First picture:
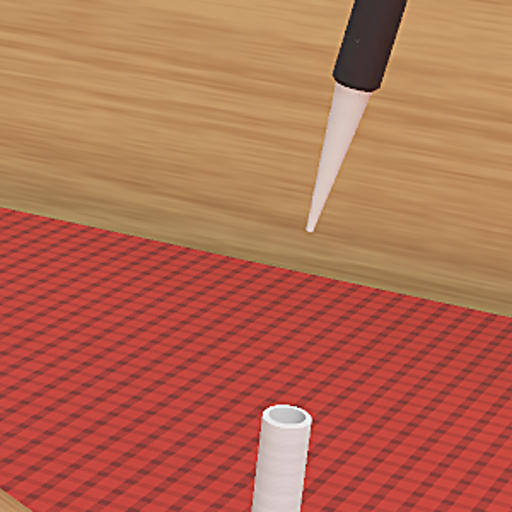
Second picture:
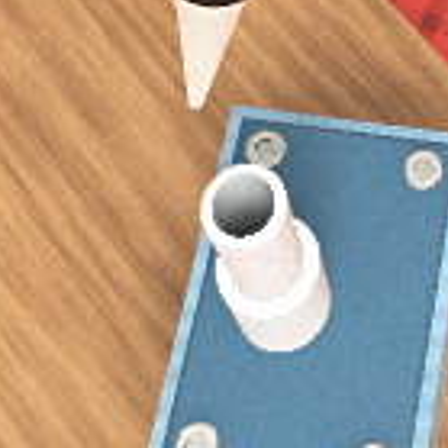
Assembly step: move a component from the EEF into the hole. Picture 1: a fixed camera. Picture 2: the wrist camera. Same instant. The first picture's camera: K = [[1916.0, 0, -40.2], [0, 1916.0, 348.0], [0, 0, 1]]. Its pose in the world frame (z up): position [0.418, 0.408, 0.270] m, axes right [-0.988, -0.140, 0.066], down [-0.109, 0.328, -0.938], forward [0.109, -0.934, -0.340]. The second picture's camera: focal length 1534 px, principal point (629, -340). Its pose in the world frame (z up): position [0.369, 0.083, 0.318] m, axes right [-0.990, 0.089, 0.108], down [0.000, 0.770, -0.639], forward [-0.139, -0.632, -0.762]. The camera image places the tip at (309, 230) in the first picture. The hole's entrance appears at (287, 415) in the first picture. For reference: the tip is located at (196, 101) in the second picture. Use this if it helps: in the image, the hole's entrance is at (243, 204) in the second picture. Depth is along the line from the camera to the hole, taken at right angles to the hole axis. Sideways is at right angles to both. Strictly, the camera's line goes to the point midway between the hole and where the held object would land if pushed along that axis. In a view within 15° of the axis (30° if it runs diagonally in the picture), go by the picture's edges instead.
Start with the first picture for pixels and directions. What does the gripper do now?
Swing the component's tail end 10 degrees to the left and 5 degrees toward the viewer, pivoting on its tip. Shift the component 0.8 mm away from the viewer. Then guide it straight in.
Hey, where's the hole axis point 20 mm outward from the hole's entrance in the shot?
(297, 333)
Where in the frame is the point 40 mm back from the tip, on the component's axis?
(366, 48)
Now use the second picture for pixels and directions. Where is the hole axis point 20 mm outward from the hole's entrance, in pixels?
(224, 160)
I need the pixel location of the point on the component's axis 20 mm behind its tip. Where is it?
(207, 19)
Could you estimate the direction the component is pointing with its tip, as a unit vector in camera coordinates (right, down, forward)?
[-0.27, 0.61, 0.75]
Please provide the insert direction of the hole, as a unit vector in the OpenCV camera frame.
[-0.10, 0.56, 0.82]
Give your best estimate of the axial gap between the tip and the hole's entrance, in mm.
44.3 mm
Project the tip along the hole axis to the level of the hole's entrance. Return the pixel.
(242, 211)
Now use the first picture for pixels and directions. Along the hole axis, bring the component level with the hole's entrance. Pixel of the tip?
(286, 417)
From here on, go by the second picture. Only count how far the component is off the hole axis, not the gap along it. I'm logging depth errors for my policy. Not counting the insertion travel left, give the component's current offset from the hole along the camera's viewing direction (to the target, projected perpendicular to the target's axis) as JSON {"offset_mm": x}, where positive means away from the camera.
{"offset_mm": -0.7}
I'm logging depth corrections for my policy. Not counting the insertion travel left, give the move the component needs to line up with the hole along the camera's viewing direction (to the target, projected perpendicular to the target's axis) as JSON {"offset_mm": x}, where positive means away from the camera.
{"offset_mm": 0.7}
